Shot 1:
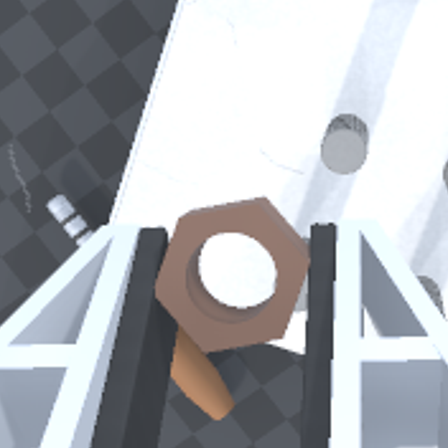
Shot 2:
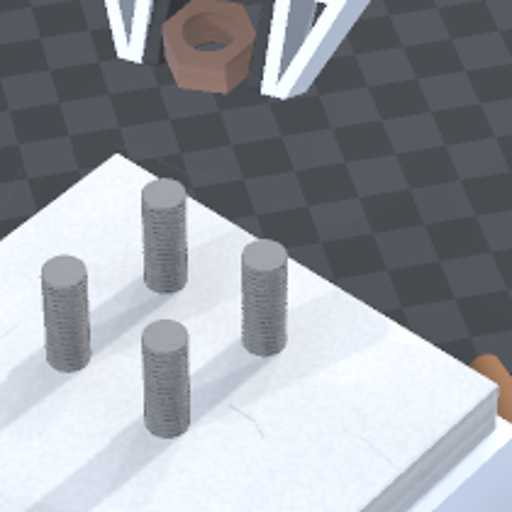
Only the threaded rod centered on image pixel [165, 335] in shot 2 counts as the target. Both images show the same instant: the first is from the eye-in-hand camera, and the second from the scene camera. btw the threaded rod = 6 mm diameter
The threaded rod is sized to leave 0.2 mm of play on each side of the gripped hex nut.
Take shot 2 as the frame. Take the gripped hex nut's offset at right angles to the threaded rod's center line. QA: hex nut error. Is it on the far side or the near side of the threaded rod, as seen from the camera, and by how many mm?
Near side, 1.4 mm

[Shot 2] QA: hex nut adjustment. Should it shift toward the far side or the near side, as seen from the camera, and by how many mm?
Far side, 1.4 mm

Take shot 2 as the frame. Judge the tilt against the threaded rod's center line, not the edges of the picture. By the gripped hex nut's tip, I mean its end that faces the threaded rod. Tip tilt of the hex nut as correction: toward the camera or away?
As correction, the tip should be tilted 6° toward the camera.

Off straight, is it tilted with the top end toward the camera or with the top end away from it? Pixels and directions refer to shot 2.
Top toward

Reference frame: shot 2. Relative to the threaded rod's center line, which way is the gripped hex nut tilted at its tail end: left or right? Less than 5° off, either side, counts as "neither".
neither
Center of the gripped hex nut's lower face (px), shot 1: [241, 265]
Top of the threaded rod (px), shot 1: [343, 151]
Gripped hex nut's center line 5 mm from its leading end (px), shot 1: [231, 278]
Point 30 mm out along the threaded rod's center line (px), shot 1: [334, 203]
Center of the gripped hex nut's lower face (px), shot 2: [211, 62]
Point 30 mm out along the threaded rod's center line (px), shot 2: [159, 156]
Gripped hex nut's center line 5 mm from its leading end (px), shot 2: [209, 31]
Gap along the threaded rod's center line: 45.9 mm
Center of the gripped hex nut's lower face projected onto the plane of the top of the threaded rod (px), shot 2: [215, 342]
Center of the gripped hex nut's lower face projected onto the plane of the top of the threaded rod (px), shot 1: [292, 161]
